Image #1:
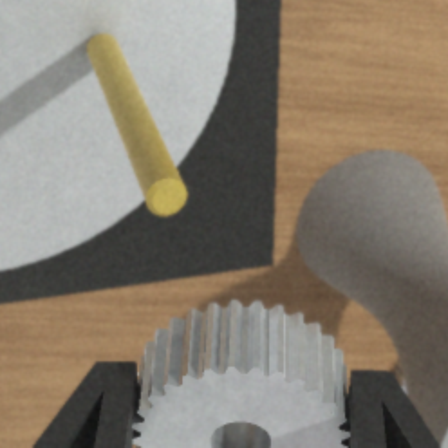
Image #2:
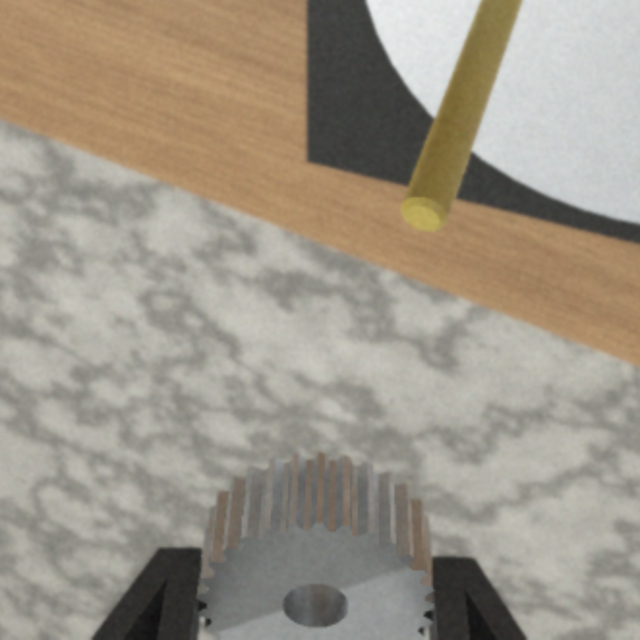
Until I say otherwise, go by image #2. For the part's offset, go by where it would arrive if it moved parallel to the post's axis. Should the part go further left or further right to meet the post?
left
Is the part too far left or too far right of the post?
right
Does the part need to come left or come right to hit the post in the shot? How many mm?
Left, 1.0 mm
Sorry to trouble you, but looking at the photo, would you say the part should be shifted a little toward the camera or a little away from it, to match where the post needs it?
toward
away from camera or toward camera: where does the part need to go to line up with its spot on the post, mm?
toward camera, 1.9 mm
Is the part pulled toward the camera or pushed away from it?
pushed
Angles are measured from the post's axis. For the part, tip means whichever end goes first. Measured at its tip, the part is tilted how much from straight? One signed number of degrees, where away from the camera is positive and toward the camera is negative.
+16.0°
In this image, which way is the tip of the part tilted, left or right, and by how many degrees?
Left, 14.1 degrees
